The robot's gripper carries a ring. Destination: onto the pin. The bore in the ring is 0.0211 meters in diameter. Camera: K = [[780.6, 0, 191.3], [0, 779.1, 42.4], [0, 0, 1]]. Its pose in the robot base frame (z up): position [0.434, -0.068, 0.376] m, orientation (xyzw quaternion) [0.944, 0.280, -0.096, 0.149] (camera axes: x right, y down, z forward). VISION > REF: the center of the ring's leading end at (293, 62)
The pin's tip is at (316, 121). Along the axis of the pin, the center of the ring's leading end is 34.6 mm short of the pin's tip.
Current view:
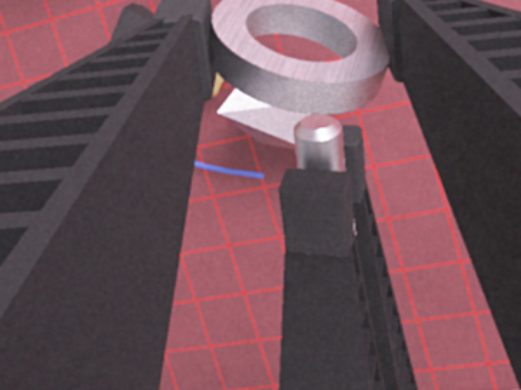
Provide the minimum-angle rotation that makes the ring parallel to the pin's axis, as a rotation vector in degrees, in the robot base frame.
[-1, -5, 17]
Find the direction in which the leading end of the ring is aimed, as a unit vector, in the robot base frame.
[0.31, -0.92, -0.25]
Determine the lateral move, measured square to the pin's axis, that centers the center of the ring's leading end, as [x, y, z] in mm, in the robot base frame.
[-6.2, 4.6, -36.7]
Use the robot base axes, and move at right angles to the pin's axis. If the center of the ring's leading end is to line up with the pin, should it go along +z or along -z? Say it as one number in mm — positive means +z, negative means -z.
-36.7
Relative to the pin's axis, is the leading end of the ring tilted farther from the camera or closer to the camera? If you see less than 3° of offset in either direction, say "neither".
Farther
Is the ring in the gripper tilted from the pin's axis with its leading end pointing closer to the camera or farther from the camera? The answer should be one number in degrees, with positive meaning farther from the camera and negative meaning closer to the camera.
6
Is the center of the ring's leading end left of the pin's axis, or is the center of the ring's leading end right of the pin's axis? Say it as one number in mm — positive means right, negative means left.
-3.7
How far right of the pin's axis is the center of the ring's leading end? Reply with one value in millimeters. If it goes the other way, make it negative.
-3.7
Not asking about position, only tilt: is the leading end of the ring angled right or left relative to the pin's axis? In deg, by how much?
17° left
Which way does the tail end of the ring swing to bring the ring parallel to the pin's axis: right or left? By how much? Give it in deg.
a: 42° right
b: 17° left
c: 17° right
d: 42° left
b
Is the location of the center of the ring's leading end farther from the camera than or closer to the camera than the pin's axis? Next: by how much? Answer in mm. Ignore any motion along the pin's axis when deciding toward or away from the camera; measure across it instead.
37.3 mm closer
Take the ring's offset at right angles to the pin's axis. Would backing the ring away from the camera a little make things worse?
No
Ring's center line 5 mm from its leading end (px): (299, 39)
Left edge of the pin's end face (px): (300, 122)
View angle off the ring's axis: 60°
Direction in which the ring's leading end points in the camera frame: [-0.14, 0.85, 0.51]
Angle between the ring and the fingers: 77°
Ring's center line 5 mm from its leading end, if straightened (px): (291, 38)
